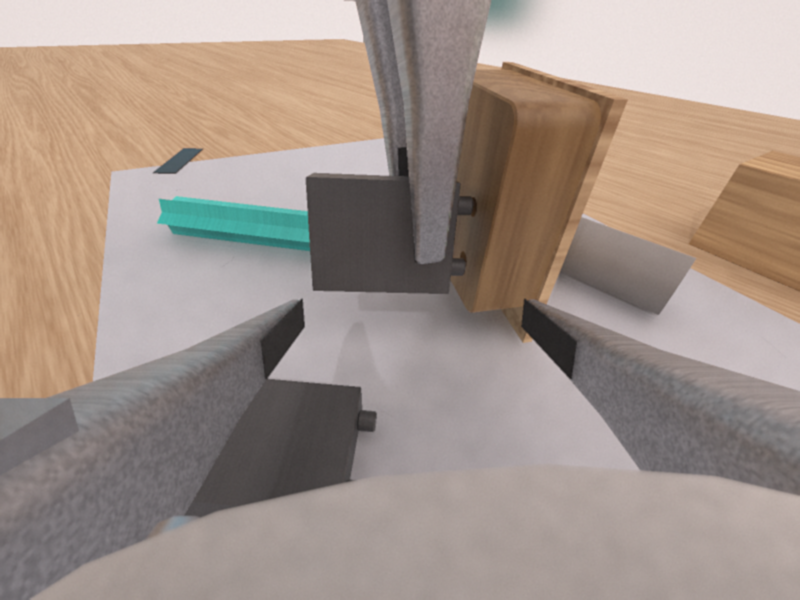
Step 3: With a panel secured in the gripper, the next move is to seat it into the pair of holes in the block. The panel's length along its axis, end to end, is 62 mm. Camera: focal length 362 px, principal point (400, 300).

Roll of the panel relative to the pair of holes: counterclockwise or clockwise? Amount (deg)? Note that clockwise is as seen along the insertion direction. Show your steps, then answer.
Across its leading end, its midline runs from (462, 275) to (472, 196)
Matched to the pair of holes, that would run from (461, 270) to (474, 199)
So it's rolled about 15° counterclockwise
Answer: 15° counterclockwise
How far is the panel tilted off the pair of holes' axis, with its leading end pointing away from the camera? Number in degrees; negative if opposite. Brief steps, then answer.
If it were straight, the panel would be seen about 67° from end-on
It's seen about 77° from end-on
Its tail end leans 77 - 67 = 10° farther from the camera, so its leading end points closer to the camera
Answer: -10
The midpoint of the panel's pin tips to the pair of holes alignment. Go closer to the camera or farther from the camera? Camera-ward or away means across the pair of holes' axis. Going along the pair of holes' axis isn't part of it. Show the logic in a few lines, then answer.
Leading end at (467, 237), pair of holes at (467, 234)
Gap along the axis ≈ 2.8 mm
Pushed straight in, it lands at (473, 237)
Its miss has a component of 5.9 px closer to the camera
Scale that way ≈ 0.96 px/mm
Offset = 5.9 / 0.96 = 6.1 mm
Answer: farther
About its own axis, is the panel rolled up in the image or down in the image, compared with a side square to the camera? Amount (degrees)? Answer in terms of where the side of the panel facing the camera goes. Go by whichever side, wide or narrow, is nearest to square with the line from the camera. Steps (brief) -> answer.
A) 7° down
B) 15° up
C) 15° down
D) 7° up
Across its leading end, its midline runs from (462, 275) to (472, 196)
Square to the camera, that would run from (464, 277) to (470, 196)
So it's rolled about 15° down in the image
Answer: C
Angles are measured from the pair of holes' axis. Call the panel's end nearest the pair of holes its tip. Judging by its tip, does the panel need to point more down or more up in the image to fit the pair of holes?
up
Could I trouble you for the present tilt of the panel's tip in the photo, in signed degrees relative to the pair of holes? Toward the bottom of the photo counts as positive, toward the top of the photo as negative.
+6°
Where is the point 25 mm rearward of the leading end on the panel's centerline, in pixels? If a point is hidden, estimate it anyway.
(406, 235)
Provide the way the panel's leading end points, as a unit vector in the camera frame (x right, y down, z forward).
[1.00, 0.02, 0.05]
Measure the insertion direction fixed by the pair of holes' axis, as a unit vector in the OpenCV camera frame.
[0.97, -0.11, 0.19]
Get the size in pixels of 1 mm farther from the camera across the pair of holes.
0.9
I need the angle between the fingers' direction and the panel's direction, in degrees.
86
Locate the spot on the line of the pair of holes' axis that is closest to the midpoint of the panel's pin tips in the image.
(461, 235)
